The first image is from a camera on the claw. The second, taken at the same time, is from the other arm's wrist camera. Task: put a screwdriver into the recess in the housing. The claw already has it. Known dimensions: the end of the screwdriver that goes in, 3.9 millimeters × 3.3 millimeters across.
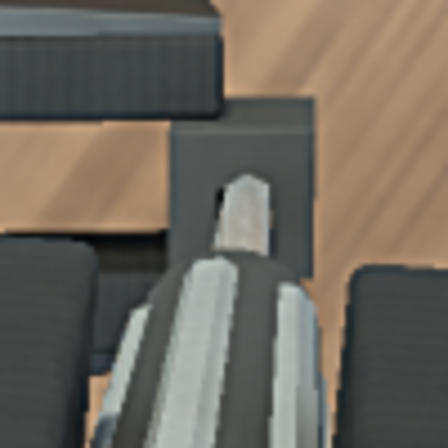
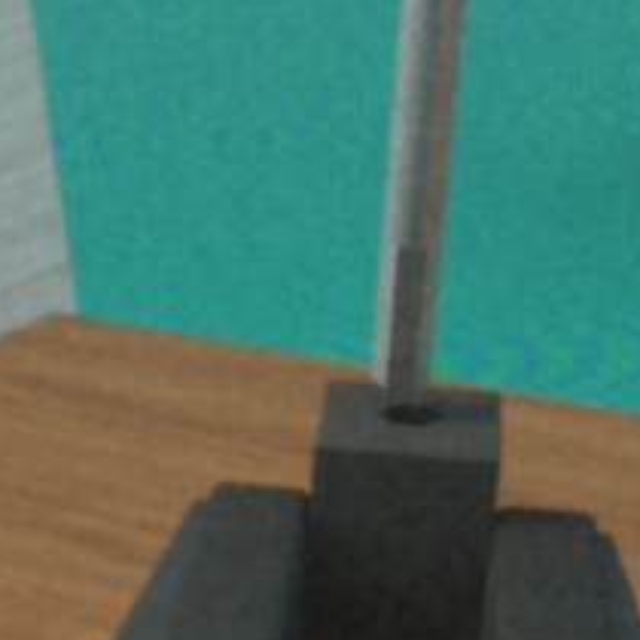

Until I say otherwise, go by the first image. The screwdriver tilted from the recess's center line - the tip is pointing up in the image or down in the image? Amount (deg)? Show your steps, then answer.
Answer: Tip at (247, 197)
50 mm back along its center line: (232, 310)
If it were straight, that would be at (232, 310)
The difference has a component of 0.0 px down in the image
At about 15.6 px/mm, that's 0.0 / 15.6 = 0.0 mm
Its tail end leans asin(0.0 / 50) = 0° that way
Answer: 0°

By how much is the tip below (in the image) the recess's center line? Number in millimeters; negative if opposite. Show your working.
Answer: Tip at (247, 197), recess at (241, 205)
Gap along the axis ≈ 2.0 mm
Pushed straight in, it lands at (248, 194)
Its miss has a component of 11.9 px up in the image
Scale that way ≈ 12.49 px/mm
Offset = 11.9 / 12.49 = 1.0 mm
Answer: -1.0

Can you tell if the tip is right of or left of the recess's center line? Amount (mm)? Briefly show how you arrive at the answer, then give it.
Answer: Tip at (247, 197), recess at (241, 205)
Gap along the axis ≈ 2.0 mm
Pushed straight in, it lands at (248, 194)
Its miss has a component of 7.1 px right
Scale that way ≈ 12.63 px/mm
Offset = 7.1 / 12.63 = 0.6 mm
Answer: 0.6 mm right
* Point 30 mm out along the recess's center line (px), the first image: (231, 268)
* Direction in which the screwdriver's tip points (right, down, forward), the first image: [0.14, -0.25, 0.96]
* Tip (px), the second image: (399, 383)
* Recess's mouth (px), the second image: (410, 415)
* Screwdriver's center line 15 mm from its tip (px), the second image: (419, 162)
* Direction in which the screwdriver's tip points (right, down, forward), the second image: [-0.03, 0.87, 0.49]
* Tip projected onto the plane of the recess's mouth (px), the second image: (397, 410)
